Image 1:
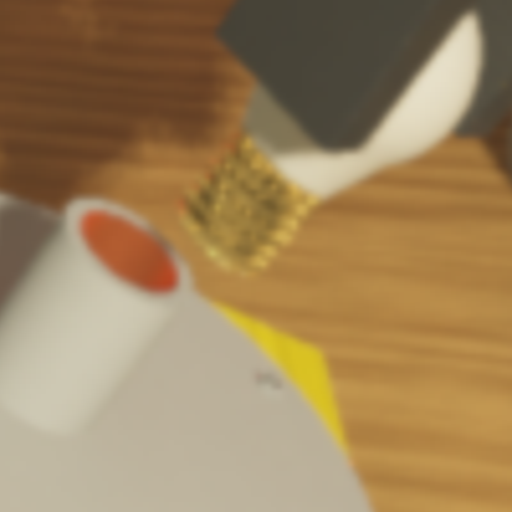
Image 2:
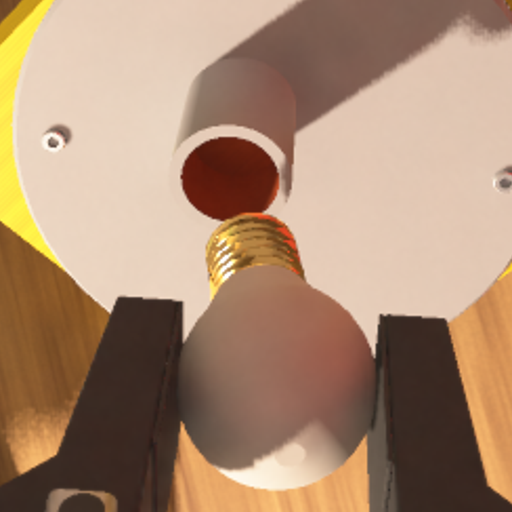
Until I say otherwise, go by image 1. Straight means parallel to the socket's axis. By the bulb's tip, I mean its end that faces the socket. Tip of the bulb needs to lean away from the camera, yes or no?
Yes
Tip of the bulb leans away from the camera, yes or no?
No
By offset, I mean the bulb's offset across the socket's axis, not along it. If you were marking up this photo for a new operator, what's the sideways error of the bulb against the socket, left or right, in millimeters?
Right, 7.9 mm
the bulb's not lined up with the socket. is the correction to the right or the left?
to the left
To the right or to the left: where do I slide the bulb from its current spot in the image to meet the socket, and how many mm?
To the left, 7.9 mm
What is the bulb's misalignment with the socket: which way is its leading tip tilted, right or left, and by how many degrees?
Left, 4 degrees
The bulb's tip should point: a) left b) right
b
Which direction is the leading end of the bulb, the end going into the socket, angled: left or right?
left
